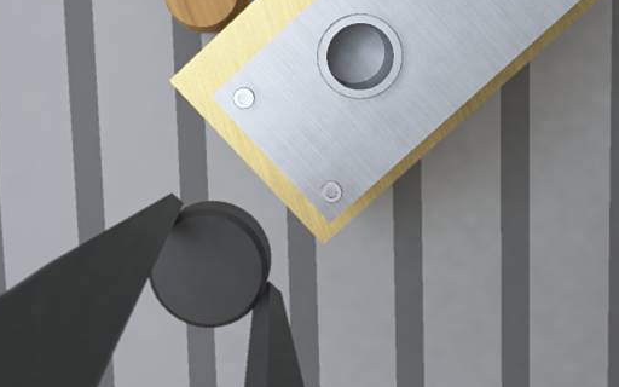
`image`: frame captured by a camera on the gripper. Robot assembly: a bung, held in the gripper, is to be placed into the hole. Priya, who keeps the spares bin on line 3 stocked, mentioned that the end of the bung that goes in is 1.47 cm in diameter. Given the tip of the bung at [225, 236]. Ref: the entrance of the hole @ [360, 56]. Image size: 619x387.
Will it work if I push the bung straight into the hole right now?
Not yet. Tilt the bung's rear end 2 degrees to the right, pivoting on its tip. Move the bung 28 mm to the right and 34 mm toward the top of the picture. Then guide it straight in.
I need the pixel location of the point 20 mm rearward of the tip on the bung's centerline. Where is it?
[210, 263]
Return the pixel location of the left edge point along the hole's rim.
[326, 56]
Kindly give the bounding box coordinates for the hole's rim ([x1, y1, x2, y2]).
[326, 23, 393, 90]
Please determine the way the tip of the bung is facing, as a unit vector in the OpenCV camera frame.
[0.08, -0.09, 0.99]
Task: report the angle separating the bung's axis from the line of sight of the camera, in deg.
15 degrees
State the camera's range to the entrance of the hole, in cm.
19.4 cm
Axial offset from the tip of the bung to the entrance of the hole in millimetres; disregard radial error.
Unclear when looking along the axis: probably 21 to 41 mm. A side view would settle it.
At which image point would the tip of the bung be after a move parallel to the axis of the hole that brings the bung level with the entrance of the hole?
[239, 199]
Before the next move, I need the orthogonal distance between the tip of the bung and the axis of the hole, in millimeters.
44 mm
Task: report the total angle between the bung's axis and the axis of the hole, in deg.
3 degrees
